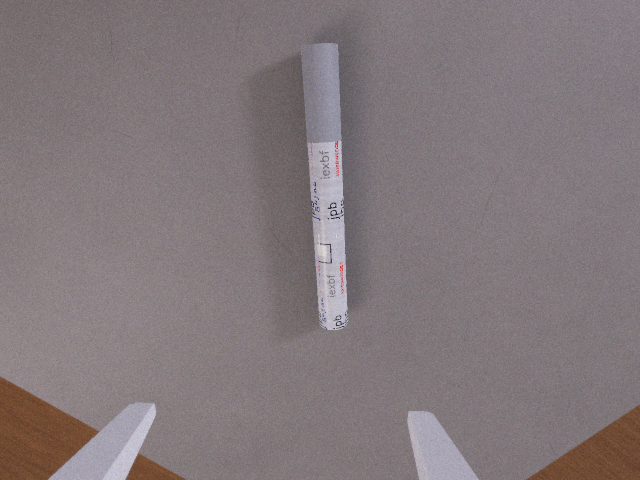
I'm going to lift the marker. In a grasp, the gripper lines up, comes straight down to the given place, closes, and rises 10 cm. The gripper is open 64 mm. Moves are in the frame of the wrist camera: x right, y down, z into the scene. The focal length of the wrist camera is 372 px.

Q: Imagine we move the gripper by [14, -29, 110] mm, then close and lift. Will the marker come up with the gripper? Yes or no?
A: Yes

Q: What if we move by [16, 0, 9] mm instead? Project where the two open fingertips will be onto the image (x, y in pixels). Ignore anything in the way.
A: [227, 393] and [458, 399]

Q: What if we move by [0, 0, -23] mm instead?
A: [102, 462] and [436, 473]
